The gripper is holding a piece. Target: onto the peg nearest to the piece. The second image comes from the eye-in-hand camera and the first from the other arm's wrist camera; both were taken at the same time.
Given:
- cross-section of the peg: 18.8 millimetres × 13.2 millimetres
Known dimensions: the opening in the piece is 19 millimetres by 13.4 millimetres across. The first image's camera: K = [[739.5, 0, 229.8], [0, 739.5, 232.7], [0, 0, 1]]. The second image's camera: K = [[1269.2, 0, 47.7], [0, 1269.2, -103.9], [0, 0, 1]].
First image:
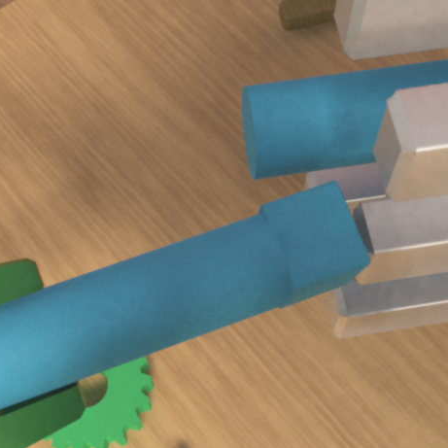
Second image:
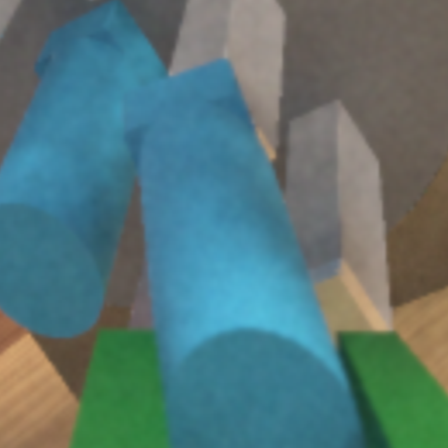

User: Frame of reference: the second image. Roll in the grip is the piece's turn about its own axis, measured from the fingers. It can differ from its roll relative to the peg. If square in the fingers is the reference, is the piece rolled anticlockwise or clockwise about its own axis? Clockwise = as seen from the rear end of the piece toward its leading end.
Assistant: anticlockwise

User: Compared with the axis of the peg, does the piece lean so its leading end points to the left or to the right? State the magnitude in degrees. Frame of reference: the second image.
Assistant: left, 9°

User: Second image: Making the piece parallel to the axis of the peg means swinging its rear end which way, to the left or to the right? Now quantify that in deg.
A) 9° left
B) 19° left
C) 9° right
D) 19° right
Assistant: A

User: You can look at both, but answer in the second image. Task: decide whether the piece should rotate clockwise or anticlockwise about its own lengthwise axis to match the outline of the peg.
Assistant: anticlockwise

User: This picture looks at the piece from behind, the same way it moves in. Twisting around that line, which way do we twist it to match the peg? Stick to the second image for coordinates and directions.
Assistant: Counterclockwise.

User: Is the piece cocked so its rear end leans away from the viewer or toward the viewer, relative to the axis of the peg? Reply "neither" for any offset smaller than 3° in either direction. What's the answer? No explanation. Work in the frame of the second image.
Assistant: toward

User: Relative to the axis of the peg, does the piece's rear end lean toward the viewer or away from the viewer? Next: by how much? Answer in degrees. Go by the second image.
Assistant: toward, 8°

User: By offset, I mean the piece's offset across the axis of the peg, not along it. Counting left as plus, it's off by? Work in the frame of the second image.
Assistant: 3 mm

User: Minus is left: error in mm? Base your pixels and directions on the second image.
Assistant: -3 mm
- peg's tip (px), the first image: x=353, y=246
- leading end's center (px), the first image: x=341, y=234
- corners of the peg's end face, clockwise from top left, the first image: x=353, y=208, x=364, y=252, x=353, y=281, x=343, y=240
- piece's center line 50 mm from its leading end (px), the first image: x=135, y=307
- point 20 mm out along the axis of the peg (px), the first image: x=269, y=258
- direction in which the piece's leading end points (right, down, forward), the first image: [0.93, -0.32, 0.16]
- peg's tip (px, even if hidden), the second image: x=217, y=135
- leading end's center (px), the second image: x=198, y=139
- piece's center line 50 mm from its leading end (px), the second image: x=229, y=282
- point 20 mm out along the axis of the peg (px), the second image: x=207, y=195
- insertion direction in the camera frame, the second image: [0.20, -0.31, 0.93]
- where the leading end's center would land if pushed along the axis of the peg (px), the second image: x=199, y=132
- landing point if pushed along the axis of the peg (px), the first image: x=352, y=233

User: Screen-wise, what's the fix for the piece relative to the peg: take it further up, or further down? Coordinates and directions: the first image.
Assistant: Take it further down on the screen.

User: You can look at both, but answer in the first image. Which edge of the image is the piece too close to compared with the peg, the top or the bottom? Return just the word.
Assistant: top
